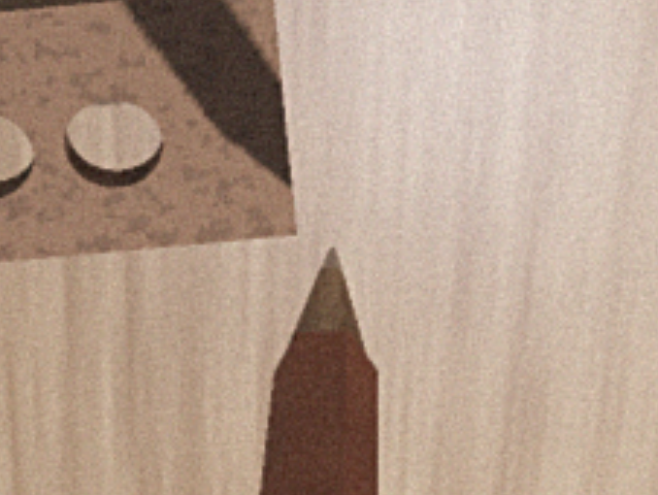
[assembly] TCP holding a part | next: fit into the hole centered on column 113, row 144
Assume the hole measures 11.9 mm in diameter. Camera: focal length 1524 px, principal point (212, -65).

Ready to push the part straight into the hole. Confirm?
No. Swing the part's tail end 6° right and 4° farther from the camera, pivoting on its leading end. Move the part 2.60 cm left and 1.13 cm closer to the camera. Then push it straight in.

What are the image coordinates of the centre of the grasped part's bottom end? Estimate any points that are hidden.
(332, 251)

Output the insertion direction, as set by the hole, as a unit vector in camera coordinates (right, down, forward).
[0.00, -0.36, 0.93]

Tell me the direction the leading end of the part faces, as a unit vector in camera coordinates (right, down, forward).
[0.10, -0.30, 0.95]

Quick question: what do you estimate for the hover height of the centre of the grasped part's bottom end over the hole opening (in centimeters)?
0.63 cm

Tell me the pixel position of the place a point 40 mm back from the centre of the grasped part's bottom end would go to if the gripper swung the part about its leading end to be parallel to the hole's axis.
(363, 485)

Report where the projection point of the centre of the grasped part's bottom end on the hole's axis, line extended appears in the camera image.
(110, 171)

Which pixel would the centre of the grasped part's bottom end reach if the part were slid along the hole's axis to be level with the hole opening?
(328, 223)
